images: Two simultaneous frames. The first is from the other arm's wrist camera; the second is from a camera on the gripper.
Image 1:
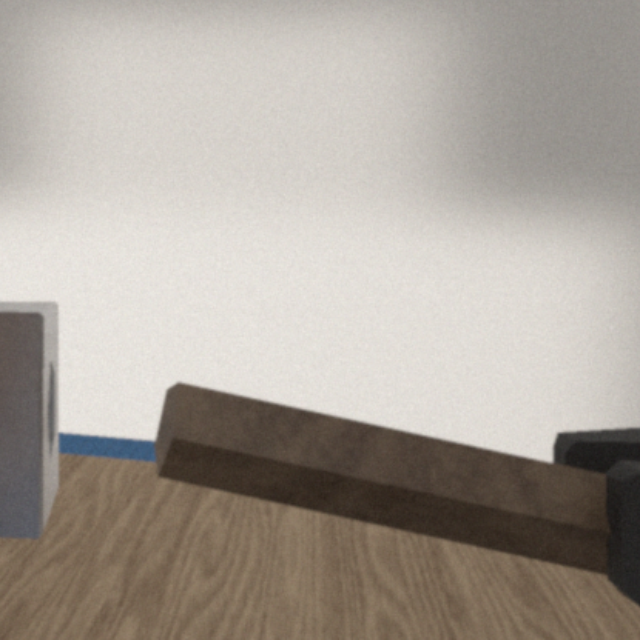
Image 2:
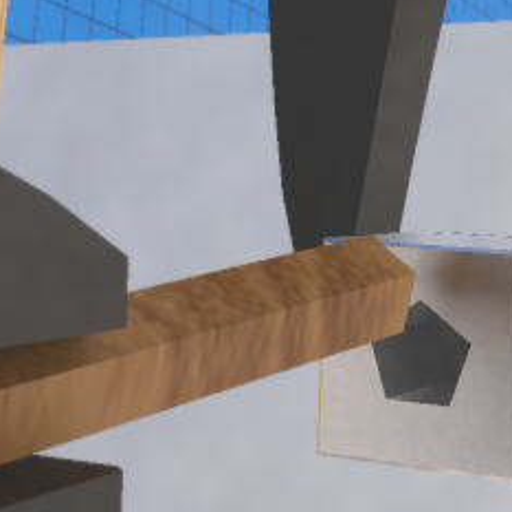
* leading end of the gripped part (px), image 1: (165, 426)
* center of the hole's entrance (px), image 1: (51, 409)
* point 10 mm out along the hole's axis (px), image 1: (151, 411)
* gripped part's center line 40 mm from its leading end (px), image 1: (589, 518)
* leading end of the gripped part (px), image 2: (374, 287)
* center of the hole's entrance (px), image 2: (418, 356)
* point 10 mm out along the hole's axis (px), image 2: (379, 366)
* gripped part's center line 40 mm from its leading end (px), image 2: (57, 376)
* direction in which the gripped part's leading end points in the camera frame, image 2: [0.67, -0.07, 0.74]
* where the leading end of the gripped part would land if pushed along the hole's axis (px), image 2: (418, 280)
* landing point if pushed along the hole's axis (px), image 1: (46, 422)
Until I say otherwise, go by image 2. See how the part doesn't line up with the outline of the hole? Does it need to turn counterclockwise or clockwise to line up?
clockwise
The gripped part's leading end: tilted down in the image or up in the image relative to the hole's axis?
up
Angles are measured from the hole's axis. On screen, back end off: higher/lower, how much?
Lower, 4°
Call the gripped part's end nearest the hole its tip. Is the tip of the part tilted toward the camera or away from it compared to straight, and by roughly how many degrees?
Toward the camera, 13°
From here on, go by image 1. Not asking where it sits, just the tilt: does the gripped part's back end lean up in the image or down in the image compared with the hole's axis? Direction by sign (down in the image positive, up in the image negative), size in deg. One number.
+11
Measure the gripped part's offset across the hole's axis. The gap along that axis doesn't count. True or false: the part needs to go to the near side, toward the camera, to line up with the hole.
False
